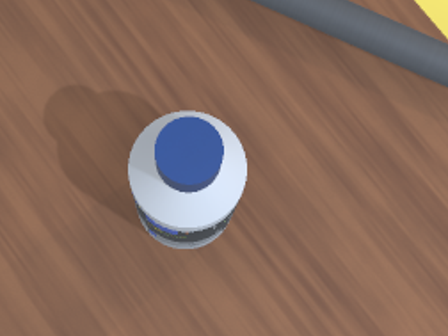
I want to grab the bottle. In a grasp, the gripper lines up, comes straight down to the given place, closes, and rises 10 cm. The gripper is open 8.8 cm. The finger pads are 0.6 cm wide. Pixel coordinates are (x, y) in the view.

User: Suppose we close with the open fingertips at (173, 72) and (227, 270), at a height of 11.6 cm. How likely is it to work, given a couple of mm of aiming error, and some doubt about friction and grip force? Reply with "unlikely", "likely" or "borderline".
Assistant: likely
